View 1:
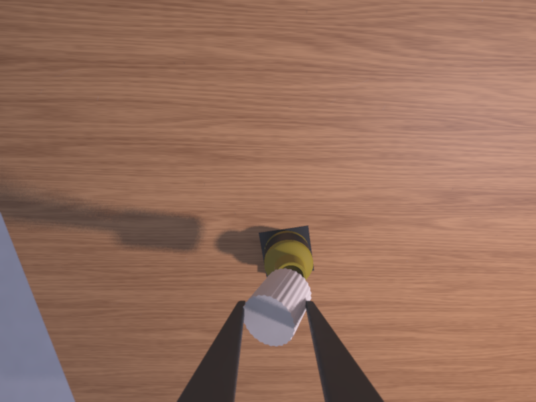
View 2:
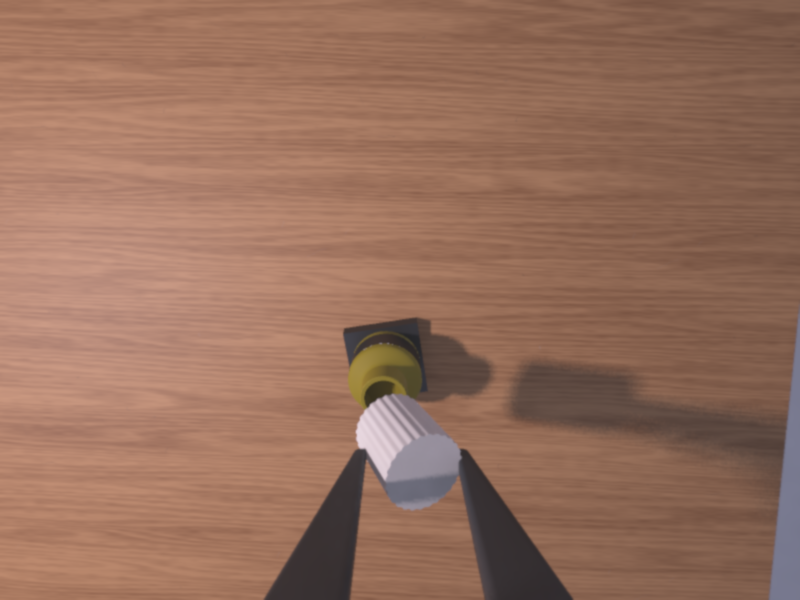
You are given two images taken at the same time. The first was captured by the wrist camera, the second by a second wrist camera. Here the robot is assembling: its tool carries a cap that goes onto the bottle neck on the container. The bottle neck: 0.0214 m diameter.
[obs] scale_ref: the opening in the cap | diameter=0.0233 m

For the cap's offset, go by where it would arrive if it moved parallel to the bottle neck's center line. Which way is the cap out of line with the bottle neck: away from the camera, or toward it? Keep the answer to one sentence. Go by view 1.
It is out of line toward the camera.

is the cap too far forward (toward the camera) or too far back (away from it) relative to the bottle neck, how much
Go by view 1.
too far forward, 3 mm

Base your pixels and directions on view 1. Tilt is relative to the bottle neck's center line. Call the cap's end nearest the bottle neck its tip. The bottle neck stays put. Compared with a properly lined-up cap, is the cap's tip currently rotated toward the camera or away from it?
The tip is rotated 3.9° away from the camera.

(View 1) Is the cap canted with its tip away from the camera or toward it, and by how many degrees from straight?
Tip away from the camera, 3.9°

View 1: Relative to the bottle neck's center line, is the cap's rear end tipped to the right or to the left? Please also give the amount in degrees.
left, 22.8°

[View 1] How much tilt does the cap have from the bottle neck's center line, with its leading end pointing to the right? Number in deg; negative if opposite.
22.8

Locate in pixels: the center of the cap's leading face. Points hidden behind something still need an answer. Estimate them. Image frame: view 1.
(287, 290)

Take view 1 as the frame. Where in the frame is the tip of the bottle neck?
(290, 277)

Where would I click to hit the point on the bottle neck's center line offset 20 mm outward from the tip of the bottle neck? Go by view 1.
(293, 293)

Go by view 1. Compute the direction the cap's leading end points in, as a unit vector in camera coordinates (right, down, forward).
[0.39, -0.23, 0.89]

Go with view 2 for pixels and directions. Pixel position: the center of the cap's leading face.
(390, 427)

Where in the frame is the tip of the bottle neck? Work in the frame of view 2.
(383, 398)

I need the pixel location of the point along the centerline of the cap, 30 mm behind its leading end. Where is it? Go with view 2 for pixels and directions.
(423, 470)

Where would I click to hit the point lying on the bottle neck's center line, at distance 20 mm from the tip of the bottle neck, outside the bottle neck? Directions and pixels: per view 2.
(382, 422)

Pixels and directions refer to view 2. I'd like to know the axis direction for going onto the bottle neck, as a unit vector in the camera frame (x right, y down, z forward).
[0.00, -0.26, 0.97]

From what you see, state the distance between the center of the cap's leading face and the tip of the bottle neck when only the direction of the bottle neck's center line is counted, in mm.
20 mm

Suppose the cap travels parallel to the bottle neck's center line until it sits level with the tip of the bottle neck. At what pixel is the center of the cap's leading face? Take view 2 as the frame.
(391, 402)

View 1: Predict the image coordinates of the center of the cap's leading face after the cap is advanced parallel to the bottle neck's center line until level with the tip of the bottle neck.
(285, 274)
